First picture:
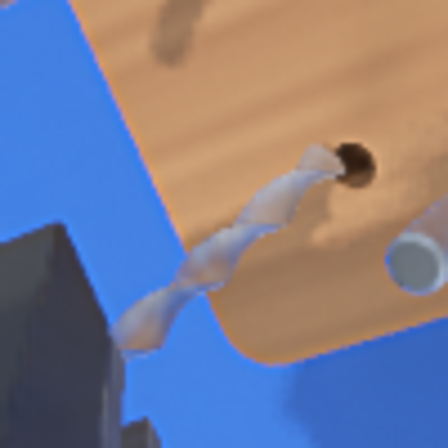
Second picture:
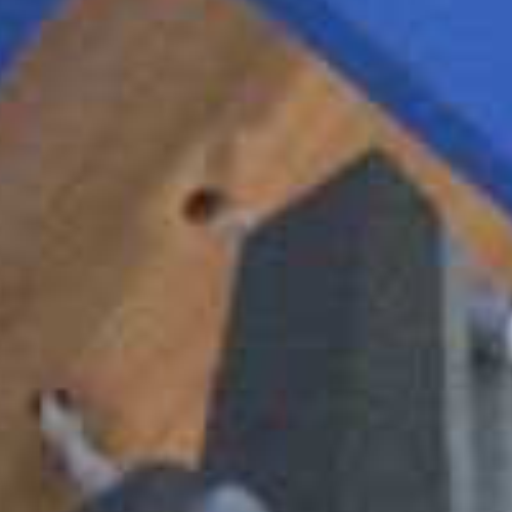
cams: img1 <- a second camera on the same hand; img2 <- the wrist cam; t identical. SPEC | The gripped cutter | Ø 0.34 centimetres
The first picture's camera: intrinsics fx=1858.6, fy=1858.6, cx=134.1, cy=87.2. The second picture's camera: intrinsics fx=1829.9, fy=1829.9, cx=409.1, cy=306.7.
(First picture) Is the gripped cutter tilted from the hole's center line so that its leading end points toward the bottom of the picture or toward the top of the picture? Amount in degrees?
11° up
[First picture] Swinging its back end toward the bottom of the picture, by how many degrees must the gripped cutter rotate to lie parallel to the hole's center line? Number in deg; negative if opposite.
-11
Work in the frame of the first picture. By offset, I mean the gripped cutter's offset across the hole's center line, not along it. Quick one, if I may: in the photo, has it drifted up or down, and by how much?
Up, 1.2 mm
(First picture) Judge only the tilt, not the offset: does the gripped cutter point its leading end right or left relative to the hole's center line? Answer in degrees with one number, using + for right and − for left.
5
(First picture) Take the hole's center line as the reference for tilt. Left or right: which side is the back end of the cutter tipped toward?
Left
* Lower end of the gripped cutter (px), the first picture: (326, 158)
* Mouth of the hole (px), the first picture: (352, 166)
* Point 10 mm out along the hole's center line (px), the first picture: (297, 207)
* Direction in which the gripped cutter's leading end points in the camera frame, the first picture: [0.56, -0.42, 0.71]
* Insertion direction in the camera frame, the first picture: [0.49, -0.27, 0.83]
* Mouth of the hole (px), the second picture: (203, 208)
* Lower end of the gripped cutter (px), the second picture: (227, 223)
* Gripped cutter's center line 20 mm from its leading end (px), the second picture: (317, 258)
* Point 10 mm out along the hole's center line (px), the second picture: (243, 246)
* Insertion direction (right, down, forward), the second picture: [-0.45, -0.38, 0.81]
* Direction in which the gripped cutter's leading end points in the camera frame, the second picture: [-0.46, -0.18, 0.87]
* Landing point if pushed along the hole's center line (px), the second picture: (217, 214)
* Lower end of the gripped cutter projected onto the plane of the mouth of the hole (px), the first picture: (340, 149)
